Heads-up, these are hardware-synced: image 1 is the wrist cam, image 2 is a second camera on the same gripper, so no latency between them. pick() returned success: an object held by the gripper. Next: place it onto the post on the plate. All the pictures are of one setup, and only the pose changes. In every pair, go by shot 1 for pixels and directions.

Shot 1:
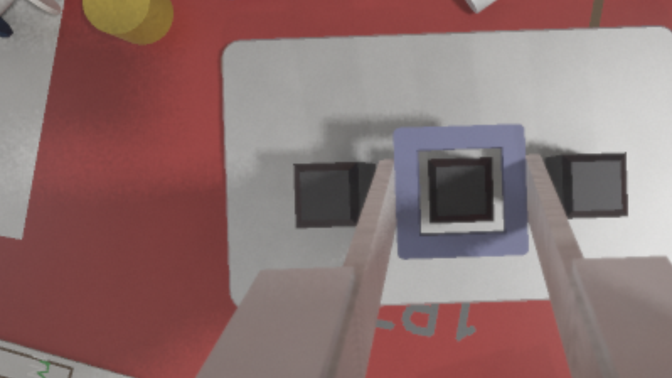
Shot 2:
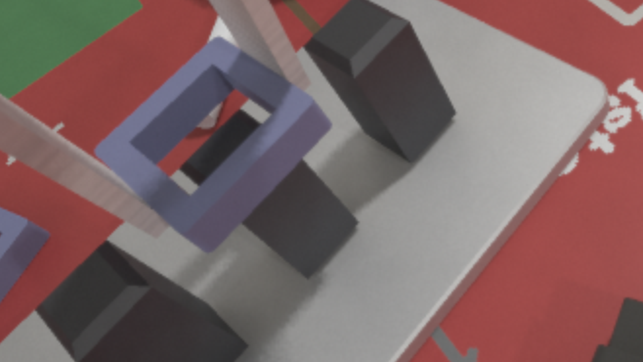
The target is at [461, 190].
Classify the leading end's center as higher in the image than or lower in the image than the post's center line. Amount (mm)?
0.0 mm
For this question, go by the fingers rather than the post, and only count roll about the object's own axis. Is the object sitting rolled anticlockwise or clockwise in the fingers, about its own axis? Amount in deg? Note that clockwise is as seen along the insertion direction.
0°
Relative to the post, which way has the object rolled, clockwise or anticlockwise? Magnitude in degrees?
0°
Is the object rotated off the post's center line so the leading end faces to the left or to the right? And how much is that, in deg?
0°
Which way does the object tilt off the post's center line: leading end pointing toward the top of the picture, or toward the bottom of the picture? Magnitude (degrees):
0°
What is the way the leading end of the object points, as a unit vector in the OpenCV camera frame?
[0.00, 0.00, 1.00]

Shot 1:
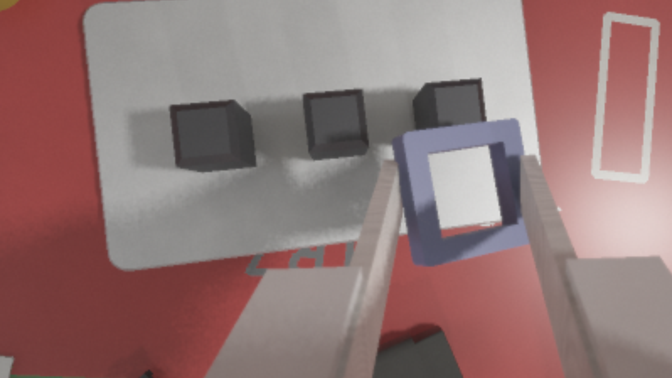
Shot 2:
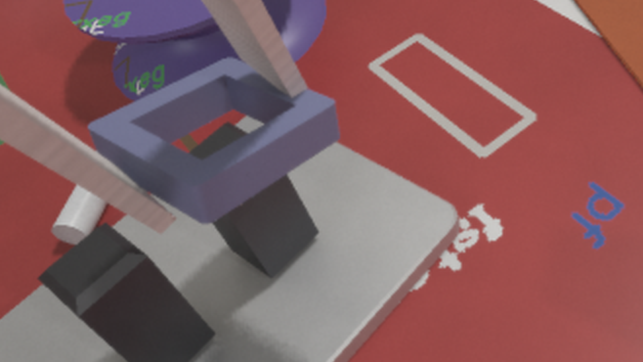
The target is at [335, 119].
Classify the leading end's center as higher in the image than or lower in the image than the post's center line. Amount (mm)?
18.6 mm lower
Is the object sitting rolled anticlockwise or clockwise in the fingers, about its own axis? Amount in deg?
9° anticlockwise
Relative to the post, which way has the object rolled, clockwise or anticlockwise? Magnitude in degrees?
3° anticlockwise
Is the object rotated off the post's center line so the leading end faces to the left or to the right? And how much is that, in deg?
14° left
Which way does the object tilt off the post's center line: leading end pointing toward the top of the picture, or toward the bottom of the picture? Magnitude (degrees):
3° down
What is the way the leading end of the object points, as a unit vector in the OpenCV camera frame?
[-0.43, 0.09, 0.90]

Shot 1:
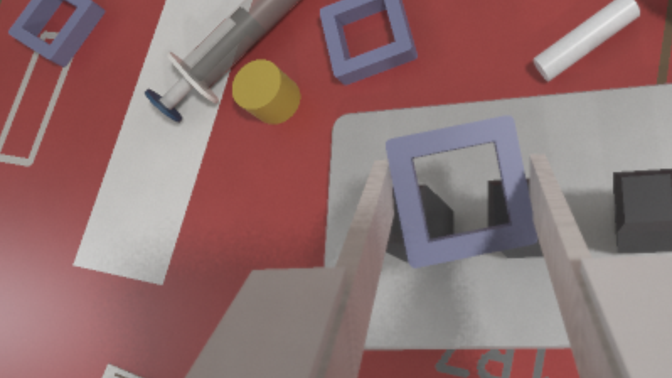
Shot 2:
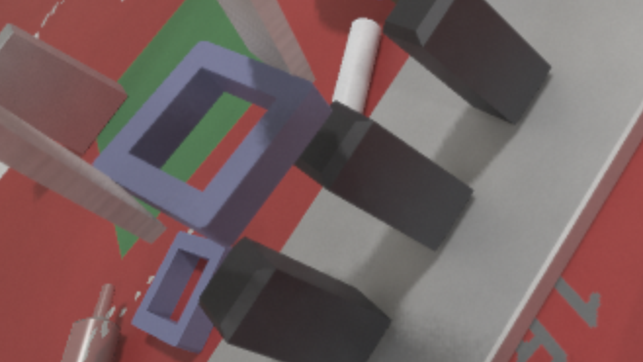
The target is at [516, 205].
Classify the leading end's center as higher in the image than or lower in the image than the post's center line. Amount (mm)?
0.6 mm higher
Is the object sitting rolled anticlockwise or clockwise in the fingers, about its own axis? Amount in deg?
9° anticlockwise
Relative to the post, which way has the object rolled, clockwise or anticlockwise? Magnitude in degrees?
9° anticlockwise
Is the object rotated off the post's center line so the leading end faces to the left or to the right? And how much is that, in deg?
13° left
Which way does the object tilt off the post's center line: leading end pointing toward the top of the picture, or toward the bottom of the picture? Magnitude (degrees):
17° up
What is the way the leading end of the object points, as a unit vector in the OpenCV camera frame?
[0.00, 0.00, 1.00]

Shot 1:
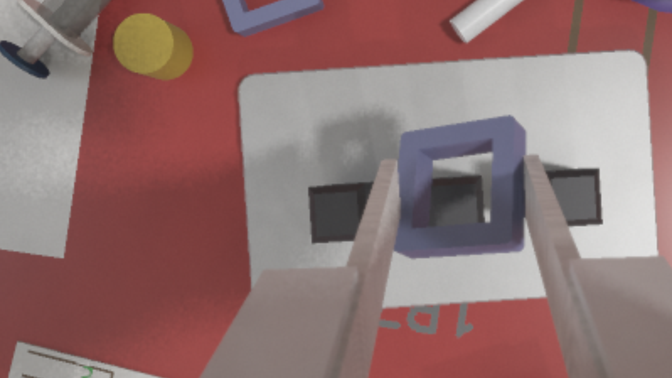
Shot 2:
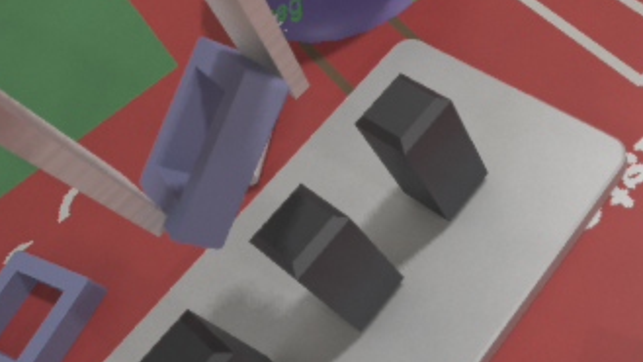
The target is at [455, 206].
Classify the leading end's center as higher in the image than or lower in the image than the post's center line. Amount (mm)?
4.2 mm higher
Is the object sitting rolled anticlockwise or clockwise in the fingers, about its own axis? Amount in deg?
5° clockwise
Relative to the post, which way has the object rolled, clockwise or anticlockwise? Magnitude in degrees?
2° clockwise
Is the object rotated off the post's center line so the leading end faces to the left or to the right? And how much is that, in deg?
26° right
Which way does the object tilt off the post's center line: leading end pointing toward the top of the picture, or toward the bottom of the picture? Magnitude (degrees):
20° down
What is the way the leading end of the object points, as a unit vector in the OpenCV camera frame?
[0.44, 0.33, 0.83]

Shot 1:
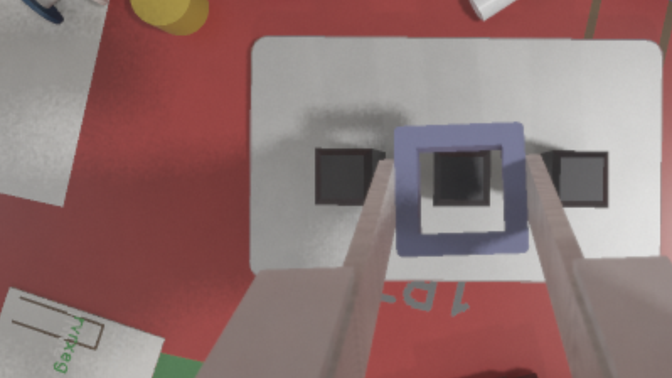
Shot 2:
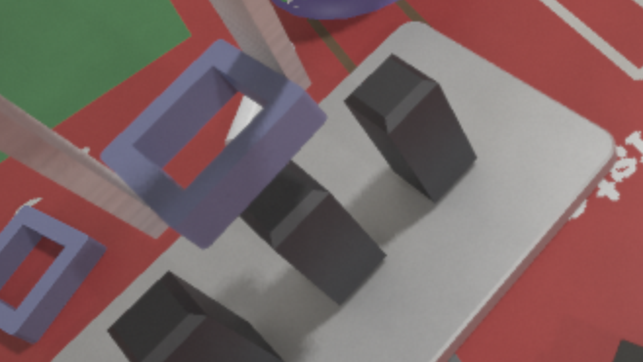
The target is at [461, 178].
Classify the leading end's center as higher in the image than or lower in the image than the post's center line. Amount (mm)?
3.1 mm lower
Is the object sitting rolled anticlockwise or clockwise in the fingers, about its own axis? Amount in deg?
0°
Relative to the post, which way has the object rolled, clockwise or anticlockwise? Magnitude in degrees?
3° anticlockwise
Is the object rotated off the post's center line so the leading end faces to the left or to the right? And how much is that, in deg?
2° right
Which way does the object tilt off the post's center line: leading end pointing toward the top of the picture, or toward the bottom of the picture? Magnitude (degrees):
7° down
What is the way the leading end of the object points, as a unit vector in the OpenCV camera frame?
[0.03, 0.12, 0.99]
